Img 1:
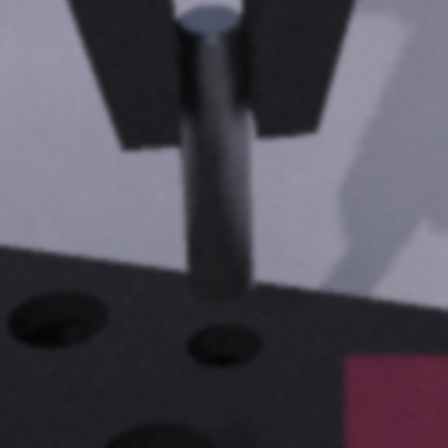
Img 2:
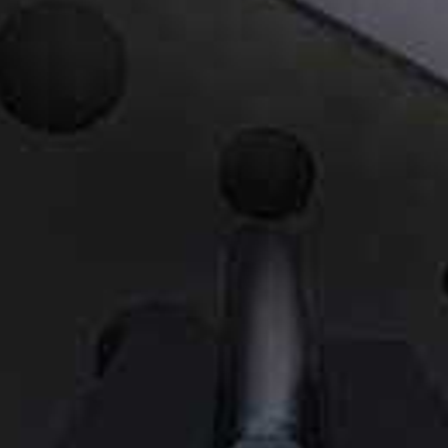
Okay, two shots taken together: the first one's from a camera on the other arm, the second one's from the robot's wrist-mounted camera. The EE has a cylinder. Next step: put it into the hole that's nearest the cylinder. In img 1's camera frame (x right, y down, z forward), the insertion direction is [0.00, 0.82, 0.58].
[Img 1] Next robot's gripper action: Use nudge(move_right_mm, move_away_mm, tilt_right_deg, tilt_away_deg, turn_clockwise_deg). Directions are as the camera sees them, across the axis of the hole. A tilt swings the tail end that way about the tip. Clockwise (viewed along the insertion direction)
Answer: nudge(-0.1, 5.1, -1, 6, 0)
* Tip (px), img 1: (221, 287)
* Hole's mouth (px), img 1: (224, 345)
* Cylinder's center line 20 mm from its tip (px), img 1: (215, 159)
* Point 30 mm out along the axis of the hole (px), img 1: (212, 151)
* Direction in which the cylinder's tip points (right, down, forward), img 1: [-0.02, 0.75, 0.66]
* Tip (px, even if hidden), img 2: (263, 256)
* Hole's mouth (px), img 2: (267, 174)
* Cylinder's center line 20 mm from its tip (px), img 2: (264, 350)
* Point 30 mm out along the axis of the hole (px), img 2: (271, 263)
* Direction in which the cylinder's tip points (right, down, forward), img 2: [0.01, -0.56, 0.83]
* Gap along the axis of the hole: 12.8 mm
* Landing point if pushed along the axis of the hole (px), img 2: (262, 218)
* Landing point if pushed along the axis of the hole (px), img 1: (226, 366)
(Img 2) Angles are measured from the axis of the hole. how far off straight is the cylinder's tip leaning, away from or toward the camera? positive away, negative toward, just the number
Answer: -6°
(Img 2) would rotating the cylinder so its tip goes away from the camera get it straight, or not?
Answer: yes
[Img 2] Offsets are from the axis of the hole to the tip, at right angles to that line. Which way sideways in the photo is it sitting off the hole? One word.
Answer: left
